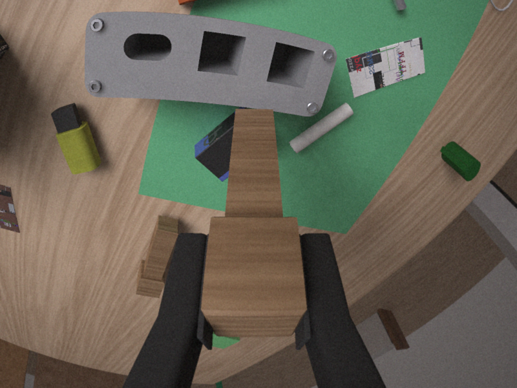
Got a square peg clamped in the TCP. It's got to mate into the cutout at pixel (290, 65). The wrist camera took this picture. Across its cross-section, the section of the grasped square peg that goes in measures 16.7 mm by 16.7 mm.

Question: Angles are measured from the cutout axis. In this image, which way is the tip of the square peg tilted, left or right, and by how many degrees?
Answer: Right, 11 degrees
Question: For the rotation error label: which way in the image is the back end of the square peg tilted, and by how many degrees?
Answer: Left, 11°
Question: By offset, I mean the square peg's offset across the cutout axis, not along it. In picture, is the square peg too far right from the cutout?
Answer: No
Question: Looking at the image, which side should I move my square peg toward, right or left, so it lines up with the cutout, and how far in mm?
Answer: Right, 18.0 mm
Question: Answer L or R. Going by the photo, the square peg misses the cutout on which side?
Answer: L
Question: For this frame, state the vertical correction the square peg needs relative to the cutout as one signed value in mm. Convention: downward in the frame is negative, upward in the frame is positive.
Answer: +26.4 mm
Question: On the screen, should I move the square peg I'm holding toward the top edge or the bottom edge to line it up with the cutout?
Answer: top
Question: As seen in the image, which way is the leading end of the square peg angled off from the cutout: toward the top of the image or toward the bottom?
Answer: top
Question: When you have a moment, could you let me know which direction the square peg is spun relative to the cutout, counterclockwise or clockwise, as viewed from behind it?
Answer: Counterclockwise
